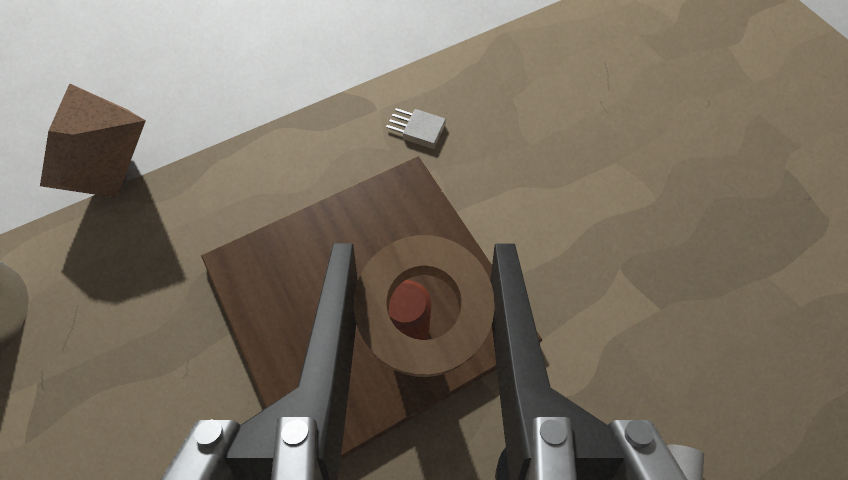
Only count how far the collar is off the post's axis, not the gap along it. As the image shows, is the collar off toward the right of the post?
Yes
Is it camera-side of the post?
Yes.
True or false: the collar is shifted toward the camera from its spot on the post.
True
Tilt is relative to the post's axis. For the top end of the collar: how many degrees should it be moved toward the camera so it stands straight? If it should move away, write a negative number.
-9°
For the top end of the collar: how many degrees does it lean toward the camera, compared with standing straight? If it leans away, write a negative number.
+9°
